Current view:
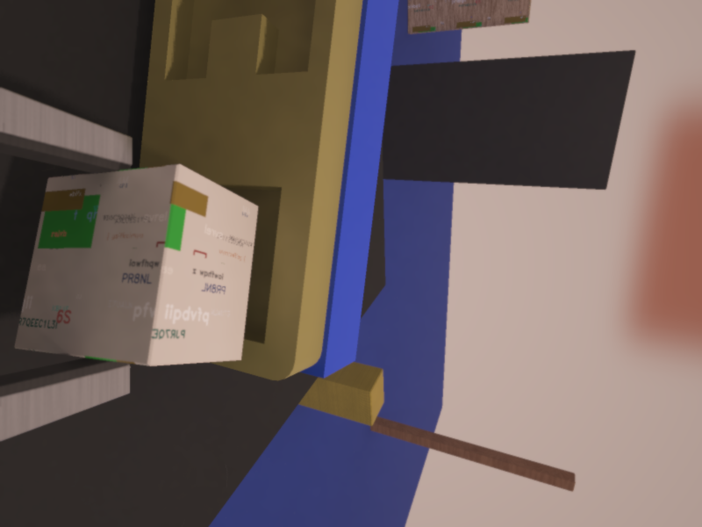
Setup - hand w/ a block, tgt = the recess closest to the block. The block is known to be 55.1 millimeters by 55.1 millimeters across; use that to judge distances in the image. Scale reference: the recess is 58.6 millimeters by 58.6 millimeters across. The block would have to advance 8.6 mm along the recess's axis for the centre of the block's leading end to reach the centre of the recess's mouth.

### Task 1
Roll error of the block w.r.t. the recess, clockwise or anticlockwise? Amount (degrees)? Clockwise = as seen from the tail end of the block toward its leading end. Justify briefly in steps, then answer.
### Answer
Across its leading end, its midline runs from (180, 353) to (199, 209)
Matched to the recess, that would run from (173, 351) to (206, 209)
So it's rolled about 7° anticlockwise
So: Anticlockwise, 7°
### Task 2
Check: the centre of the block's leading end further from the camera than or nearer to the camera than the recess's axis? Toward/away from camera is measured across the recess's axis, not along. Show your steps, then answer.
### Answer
Leading end at (190, 279), recess at (211, 256)
Gap along the axis ≈ 8.6 mm
Pushed straight in, it lands at (206, 278)
Its miss has a component of 5.2 px further from the camera
Scale that way ≈ 1.97 px/mm
Offset = 5.2 / 1.97 = 2.6 mm
So: Further
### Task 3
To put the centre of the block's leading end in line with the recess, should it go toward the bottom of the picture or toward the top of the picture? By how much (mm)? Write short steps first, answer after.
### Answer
Leading end at (190, 279), recess at (211, 256)
Gap along the axis ≈ 8.6 mm
Pushed straight in, it lands at (206, 278)
Its miss has a component of 21.9 px toward the bottom of the picture
Scale that way ≈ 2.5 px/mm
Offset = 21.9 / 2.5 = 8.8 mm
So: Up, 8.8 mm
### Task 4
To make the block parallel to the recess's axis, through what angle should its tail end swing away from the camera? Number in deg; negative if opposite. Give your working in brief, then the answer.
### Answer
Leading end at (190, 279)
30 mm back along its center line: (121, 265)
If it were straight, that would be at (118, 282)
The difference has a component of 2.0 px nearer to the camera
At about 2.23 px/mm, that's 2.0 / 2.23 = 0.9 mm
Its tail end leans asin(0.9 / 30) = 2° that way, so its leading end points further from the camera
So: 2
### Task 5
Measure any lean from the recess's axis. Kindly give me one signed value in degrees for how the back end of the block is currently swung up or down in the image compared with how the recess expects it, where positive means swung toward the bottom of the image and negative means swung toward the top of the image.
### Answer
-10°
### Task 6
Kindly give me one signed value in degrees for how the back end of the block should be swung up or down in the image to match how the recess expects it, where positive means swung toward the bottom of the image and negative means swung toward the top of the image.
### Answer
+10°
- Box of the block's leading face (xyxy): [125, 206, 259, 359]
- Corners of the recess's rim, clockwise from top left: (164, 179), (281, 187), (264, 344), (150, 316)
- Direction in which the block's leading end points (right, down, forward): [0.36, 0.18, 0.92]
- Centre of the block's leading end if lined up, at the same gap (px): (195, 256)
